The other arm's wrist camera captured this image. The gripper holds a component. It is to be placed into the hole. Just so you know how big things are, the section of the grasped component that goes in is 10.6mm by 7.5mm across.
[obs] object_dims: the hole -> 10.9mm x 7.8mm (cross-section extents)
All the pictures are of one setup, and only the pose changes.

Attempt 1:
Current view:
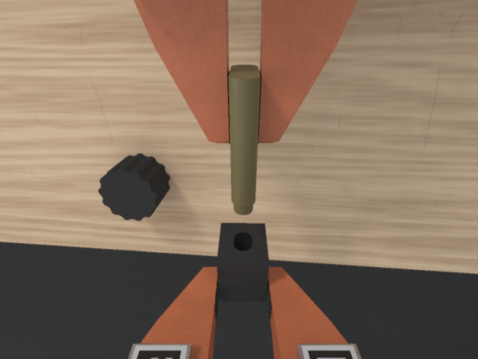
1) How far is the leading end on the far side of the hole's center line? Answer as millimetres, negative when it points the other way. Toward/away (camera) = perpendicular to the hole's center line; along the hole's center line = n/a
0.0

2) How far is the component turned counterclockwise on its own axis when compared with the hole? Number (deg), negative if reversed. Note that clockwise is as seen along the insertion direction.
0

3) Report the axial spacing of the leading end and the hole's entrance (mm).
17.7 mm

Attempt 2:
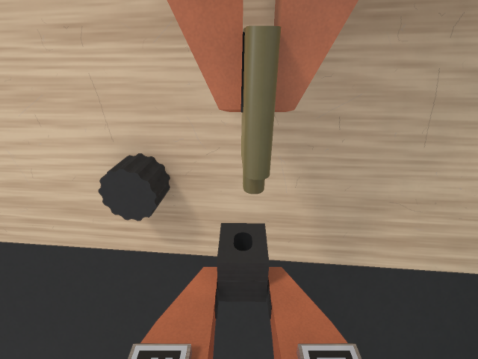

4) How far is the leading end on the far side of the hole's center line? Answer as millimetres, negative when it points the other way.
-2.6

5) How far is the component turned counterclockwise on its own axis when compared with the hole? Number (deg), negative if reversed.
+3

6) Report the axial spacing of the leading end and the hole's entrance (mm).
28.5 mm

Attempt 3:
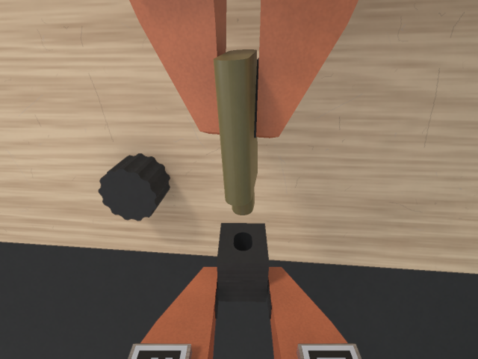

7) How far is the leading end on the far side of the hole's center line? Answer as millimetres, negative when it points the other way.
-6.5

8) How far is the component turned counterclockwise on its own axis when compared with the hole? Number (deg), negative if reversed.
-9

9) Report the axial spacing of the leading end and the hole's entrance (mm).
22.7 mm

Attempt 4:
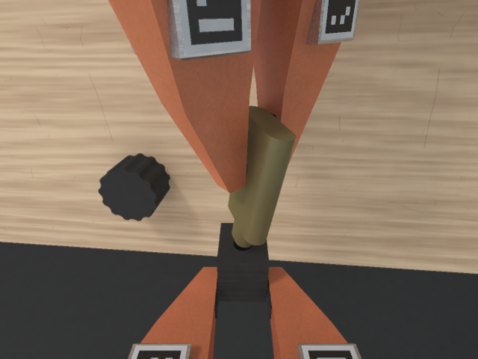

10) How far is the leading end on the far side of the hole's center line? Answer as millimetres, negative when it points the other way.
-3.7

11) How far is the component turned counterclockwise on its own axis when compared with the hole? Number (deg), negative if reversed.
+22

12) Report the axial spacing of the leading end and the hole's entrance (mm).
5.5 mm

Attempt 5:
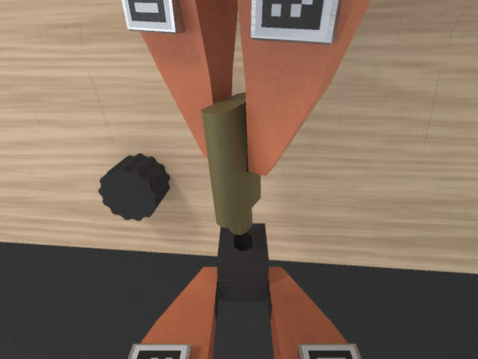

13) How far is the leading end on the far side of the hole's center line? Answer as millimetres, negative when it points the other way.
-1.4

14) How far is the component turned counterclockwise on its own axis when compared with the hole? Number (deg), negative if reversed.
-31

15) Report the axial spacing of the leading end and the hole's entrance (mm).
9.2 mm

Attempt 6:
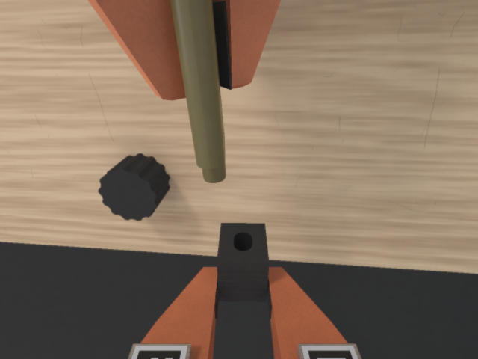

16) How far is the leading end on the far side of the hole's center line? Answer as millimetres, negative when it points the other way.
-5.2

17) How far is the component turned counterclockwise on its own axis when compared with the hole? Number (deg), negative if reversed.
+4

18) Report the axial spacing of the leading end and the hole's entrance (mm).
35.0 mm

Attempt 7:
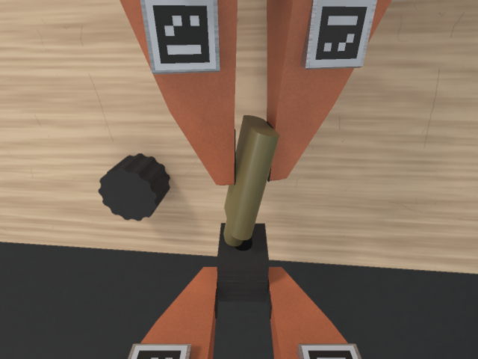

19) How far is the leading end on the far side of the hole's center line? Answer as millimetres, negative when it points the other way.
+0.8

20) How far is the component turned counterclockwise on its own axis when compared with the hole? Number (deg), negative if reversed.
+11

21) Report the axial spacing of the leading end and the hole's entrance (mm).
1.0 mm

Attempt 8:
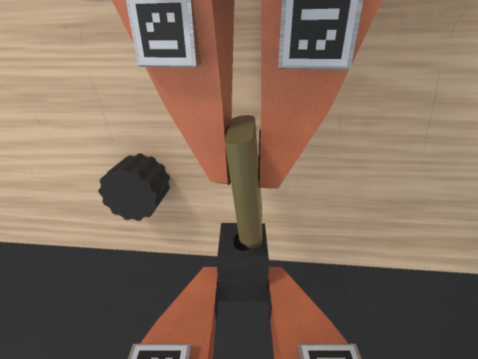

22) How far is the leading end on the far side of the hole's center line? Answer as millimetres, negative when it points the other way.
+0.3

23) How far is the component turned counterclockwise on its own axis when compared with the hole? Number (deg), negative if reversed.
-5

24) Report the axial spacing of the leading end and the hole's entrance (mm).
1.0 mm
